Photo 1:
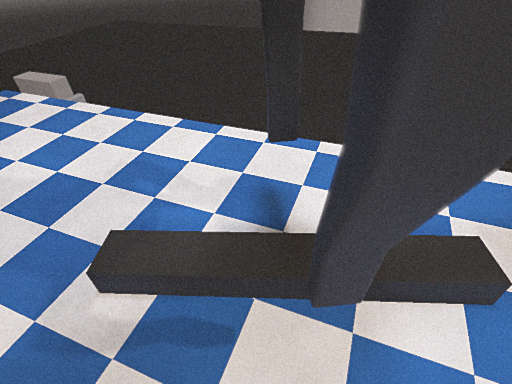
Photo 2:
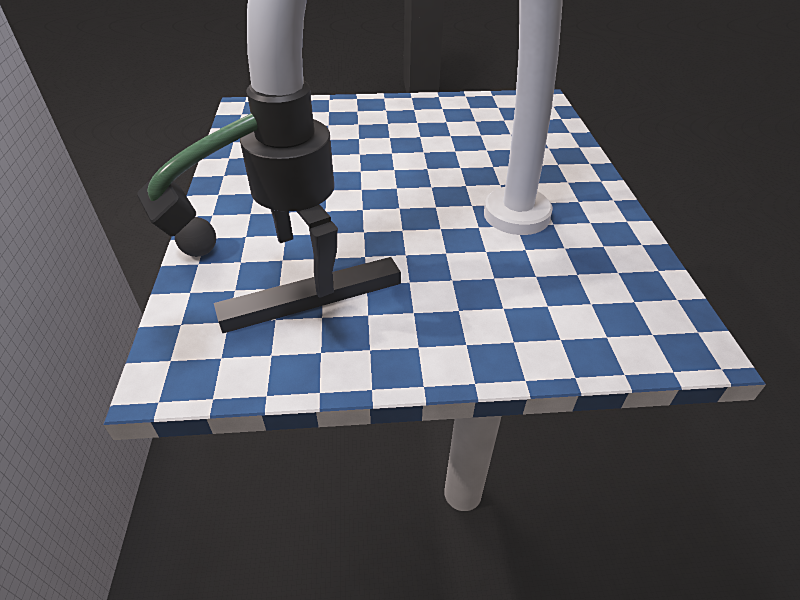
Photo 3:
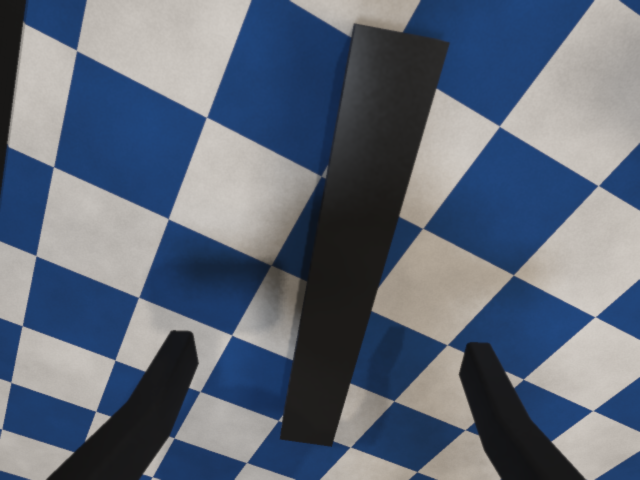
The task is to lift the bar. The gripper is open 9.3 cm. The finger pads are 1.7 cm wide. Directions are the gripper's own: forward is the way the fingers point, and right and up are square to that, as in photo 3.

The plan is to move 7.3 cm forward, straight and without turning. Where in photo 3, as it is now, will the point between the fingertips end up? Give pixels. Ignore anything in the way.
(331, 247)

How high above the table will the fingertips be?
-1.6 cm

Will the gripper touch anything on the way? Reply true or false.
true
